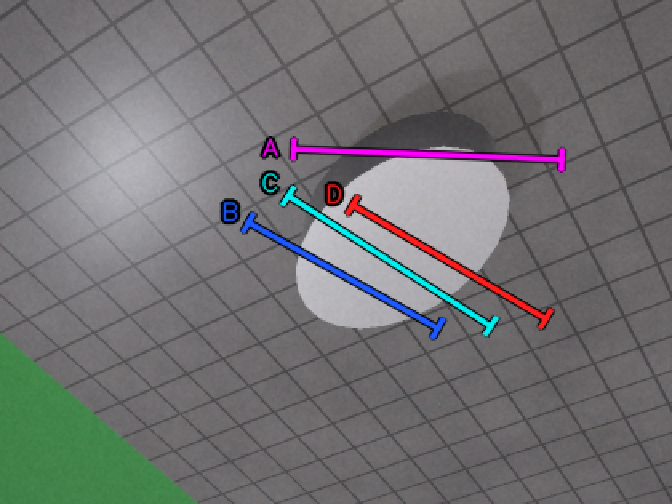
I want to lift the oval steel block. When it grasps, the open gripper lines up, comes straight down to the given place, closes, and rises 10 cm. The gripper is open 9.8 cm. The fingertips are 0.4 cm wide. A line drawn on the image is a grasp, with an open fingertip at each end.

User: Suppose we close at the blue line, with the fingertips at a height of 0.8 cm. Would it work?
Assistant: No
